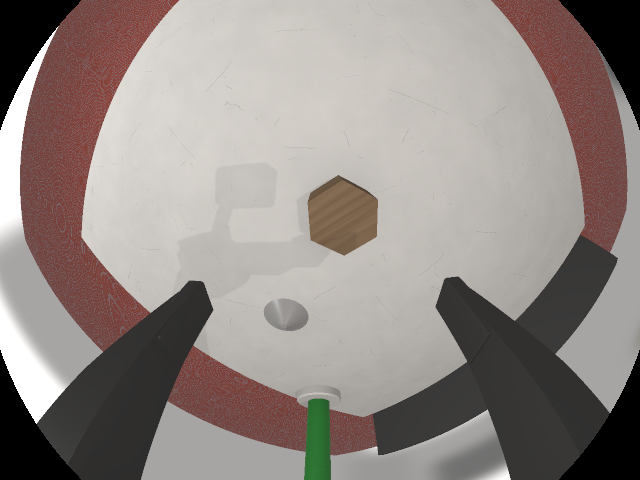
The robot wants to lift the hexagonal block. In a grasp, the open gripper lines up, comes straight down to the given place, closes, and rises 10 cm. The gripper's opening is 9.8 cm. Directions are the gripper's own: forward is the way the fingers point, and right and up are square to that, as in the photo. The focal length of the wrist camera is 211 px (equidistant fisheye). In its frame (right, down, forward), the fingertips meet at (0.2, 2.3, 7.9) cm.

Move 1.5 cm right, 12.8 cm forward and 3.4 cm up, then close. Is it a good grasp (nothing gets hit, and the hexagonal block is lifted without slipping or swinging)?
No
